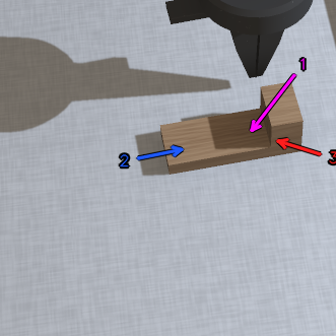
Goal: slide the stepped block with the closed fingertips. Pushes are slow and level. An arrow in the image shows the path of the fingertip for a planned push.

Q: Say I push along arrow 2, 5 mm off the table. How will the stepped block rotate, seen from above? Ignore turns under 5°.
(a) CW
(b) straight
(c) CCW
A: b
